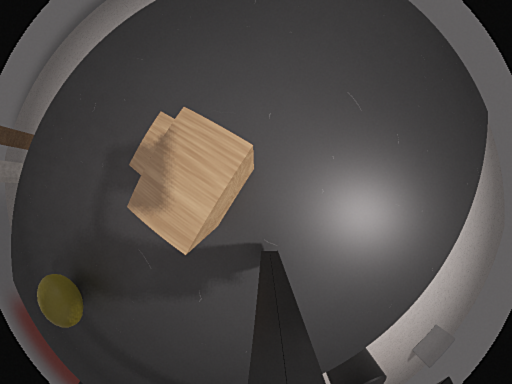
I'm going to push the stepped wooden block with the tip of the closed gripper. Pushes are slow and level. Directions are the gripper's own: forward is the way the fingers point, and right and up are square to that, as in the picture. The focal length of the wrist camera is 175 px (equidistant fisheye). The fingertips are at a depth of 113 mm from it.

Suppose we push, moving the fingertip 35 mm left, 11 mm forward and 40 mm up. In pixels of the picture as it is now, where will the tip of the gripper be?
(217, 198)

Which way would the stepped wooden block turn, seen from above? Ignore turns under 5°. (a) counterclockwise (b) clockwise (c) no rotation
c

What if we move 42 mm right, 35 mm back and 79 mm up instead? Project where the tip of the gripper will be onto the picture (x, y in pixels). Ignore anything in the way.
(380, 142)
